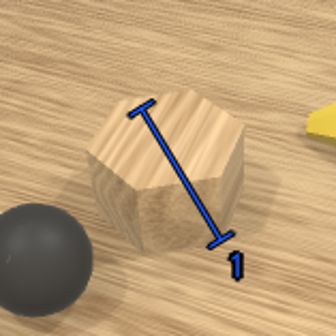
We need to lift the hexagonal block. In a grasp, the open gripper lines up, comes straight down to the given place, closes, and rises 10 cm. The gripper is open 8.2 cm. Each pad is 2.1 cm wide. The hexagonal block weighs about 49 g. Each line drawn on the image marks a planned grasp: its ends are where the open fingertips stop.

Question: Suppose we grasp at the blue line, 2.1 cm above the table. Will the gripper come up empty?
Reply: No
